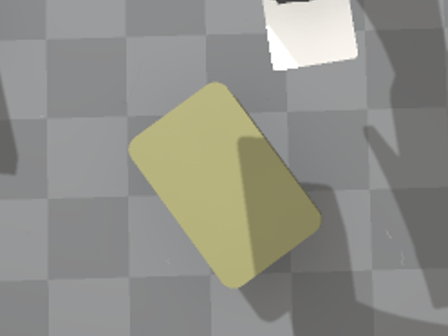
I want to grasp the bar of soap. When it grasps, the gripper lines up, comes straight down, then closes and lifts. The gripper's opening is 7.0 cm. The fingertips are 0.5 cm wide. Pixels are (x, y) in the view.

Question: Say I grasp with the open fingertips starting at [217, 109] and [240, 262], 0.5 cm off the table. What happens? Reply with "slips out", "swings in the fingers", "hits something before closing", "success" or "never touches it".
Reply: hits something before closing
